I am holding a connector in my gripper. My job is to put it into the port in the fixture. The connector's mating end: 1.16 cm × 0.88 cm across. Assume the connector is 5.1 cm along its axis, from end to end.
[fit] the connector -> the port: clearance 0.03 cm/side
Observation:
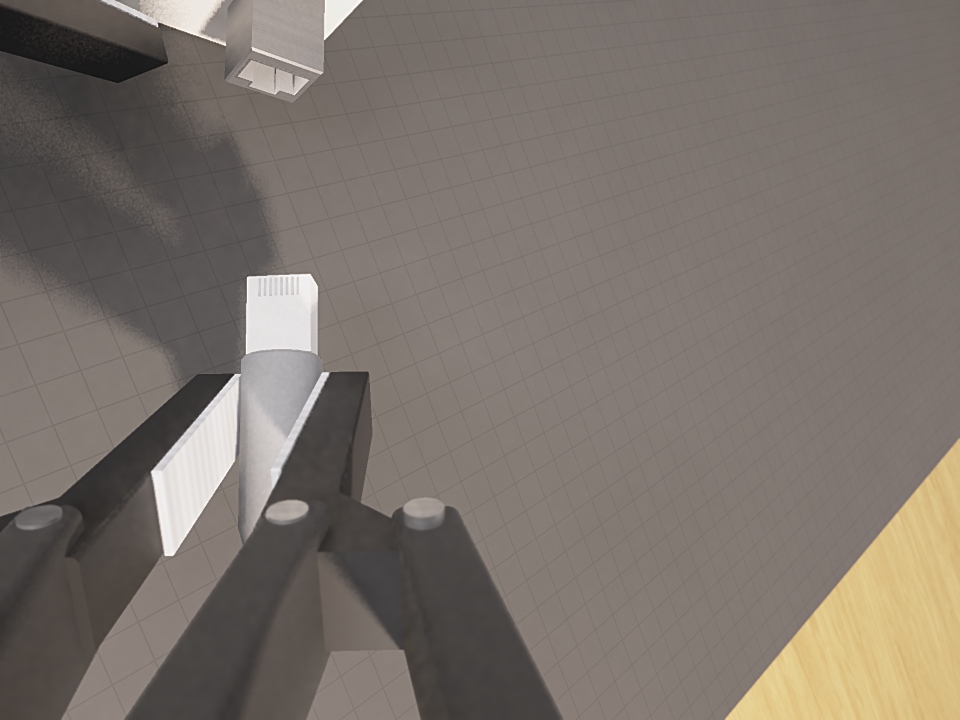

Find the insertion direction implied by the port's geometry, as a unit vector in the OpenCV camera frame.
[-0.02, -0.98, 0.19]
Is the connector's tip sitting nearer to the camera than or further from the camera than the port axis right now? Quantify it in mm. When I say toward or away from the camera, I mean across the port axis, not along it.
5 mm nearer
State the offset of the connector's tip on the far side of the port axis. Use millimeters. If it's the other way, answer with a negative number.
-5
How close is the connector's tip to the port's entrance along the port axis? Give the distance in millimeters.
44 mm
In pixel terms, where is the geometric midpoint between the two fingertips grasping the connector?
(285,405)
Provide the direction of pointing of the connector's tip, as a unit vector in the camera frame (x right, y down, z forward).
[-0.05, -0.97, 0.23]
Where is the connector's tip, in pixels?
(283,280)
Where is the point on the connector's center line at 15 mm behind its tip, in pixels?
(282,358)
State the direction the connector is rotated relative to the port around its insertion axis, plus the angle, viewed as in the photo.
counterclockwise, 36.9°
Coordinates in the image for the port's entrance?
(273,78)
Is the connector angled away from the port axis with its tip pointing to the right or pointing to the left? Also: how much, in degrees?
1.2° left
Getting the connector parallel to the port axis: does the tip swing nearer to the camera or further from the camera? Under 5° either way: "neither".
neither
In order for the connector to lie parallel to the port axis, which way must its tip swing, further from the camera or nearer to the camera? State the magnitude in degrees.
2.5° nearer
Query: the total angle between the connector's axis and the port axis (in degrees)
2.8
